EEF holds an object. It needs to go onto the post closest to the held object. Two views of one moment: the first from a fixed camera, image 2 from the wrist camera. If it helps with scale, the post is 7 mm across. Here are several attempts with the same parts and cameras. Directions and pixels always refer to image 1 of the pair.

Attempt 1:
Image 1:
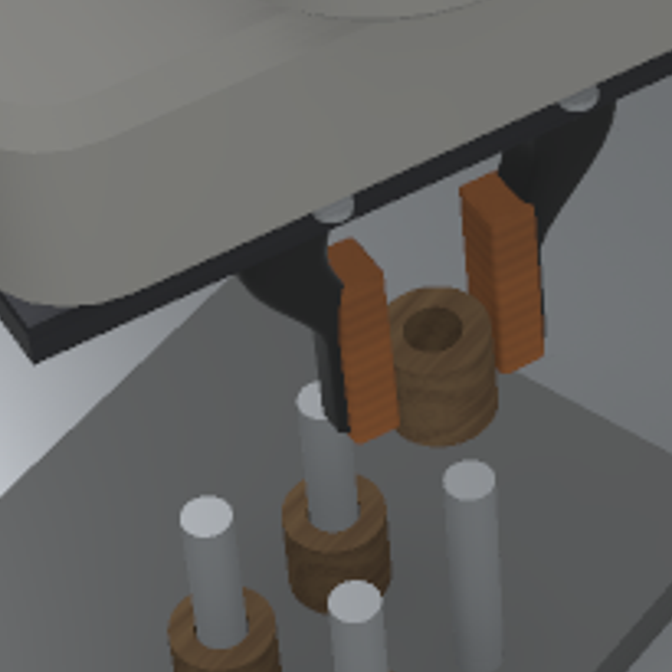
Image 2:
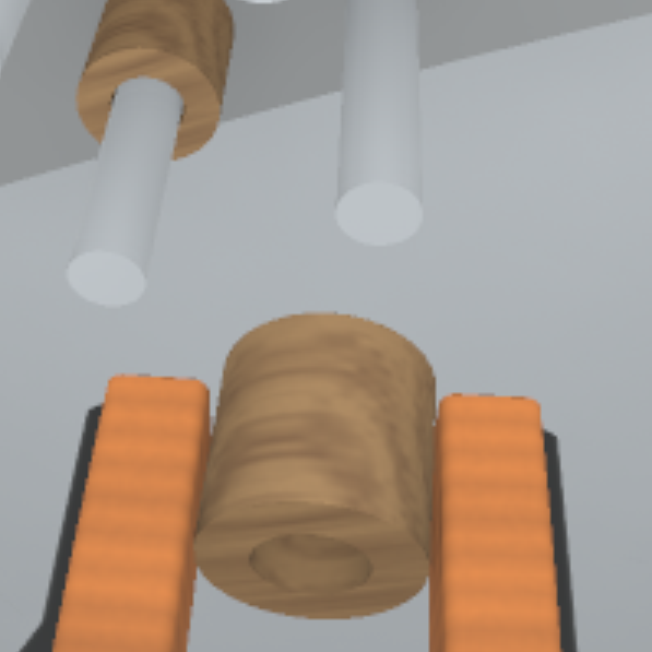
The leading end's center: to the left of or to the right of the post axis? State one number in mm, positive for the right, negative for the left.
-3.0
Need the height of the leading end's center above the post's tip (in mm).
17.5 mm

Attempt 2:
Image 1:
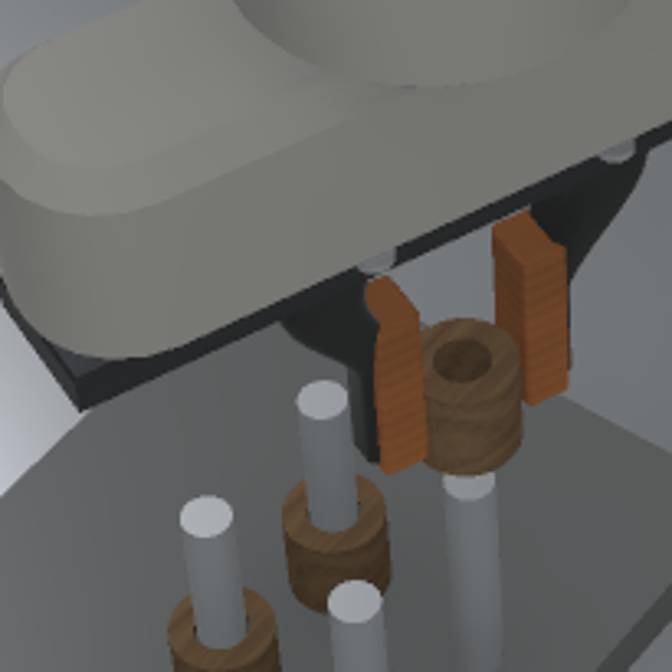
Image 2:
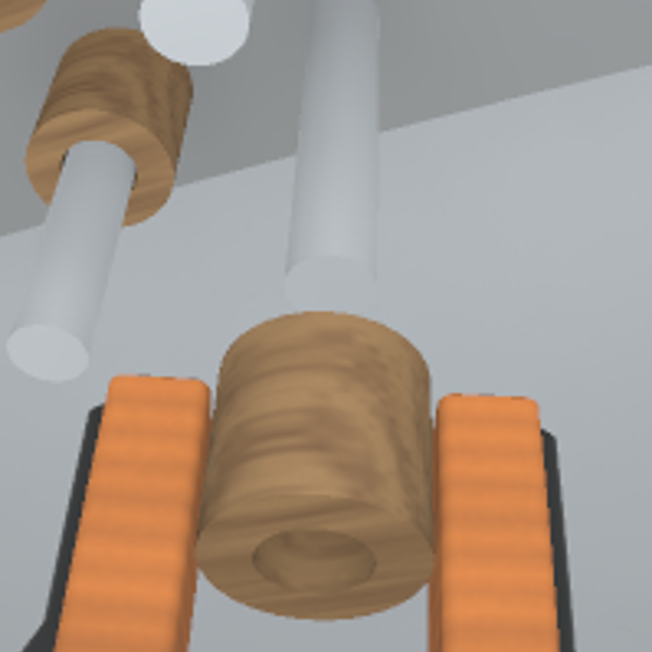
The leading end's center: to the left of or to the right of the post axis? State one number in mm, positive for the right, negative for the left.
0.0
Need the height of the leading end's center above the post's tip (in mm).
9.4 mm

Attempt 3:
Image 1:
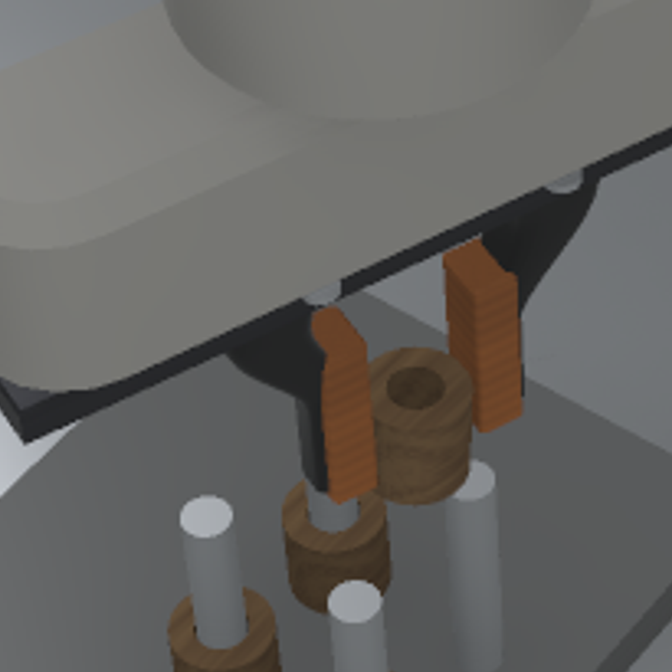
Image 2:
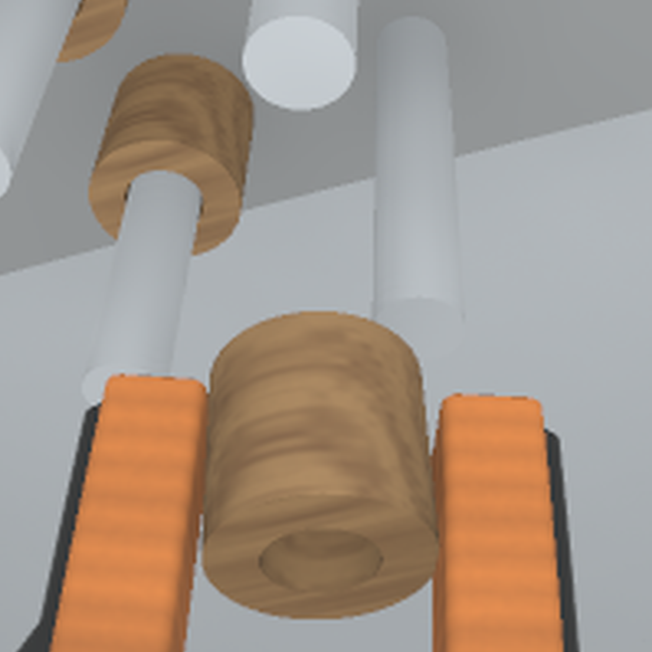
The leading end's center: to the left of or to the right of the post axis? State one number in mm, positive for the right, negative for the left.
-7.2
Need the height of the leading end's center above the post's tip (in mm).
6.8 mm
